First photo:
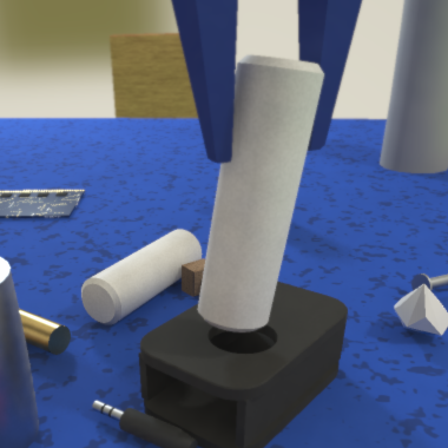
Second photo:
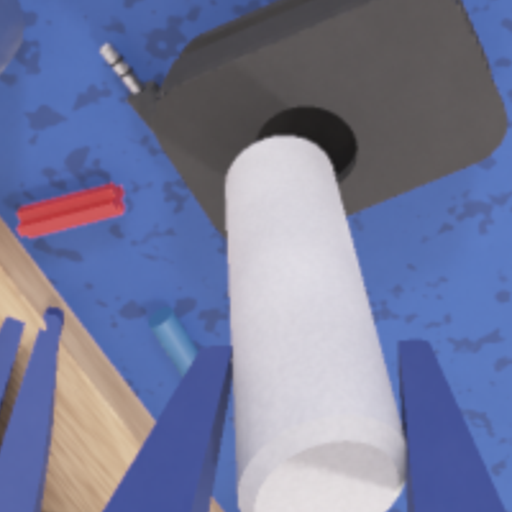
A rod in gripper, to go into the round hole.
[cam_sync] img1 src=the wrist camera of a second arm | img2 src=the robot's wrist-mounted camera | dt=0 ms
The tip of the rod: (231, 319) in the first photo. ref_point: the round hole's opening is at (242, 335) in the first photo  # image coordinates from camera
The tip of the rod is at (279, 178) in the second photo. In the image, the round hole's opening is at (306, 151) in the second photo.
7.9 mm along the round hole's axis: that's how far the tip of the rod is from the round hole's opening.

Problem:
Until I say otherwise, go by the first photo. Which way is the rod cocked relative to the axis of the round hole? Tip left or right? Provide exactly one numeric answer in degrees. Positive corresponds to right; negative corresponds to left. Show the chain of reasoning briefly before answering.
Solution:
Tip at (231, 319)
50 mm back along its center line: (264, 151)
If it were straight, that would be at (238, 152)
The difference has a component of 26.4 px right
At about 3.78 px/mm, that's 26.4 / 3.78 = 7.0 mm
Its rear end leans asin(7.0 / 50) = 8° that way, so its tip points left
Answer: -8
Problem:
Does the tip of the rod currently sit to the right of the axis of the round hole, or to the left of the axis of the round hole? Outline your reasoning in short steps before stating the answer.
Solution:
Tip at (231, 319), round hole at (242, 335)
Gap along the axis ≈ 7.9 mm
Pushed straight in, it lands at (230, 341)
Its miss has a component of 11.4 px left
Scale that way ≈ 3.13 px/mm
Offset = 11.4 / 3.13 = 3.6 mm
Answer: Left
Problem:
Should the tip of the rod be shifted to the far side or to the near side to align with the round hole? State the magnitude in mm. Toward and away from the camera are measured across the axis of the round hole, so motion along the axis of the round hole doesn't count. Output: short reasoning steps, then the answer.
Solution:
The first photo: tip at (231, 319), round hole at (242, 335)
The second photo: tip at (279, 178), round hole at (306, 151)
Let g be the gap along the axis, d the offset away from the first photo's camera, and s the offset to the right in the first photo
s ≈ -3.6 mm
In the first photo it looks 4.9 mm out along the axis: 0.87 g + 0.5 d + 0.01 s = 4.9
In the second photo it looks 5.9 mm out along the axis: 0.54 g - 0.76 d + 0.36 s = 5.9
Solving: g = 7.9 mm, d = -3.9 mm
Answer: 3.9 mm to the far side
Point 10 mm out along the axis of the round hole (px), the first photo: (243, 308)
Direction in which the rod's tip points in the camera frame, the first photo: [-0.12, 0.88, 0.46]
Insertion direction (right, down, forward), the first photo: [0.03, 0.85, 0.53]
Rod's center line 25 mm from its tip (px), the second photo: (291, 254)
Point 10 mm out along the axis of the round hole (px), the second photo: (303, 177)
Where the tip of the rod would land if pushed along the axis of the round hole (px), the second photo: (282, 157)
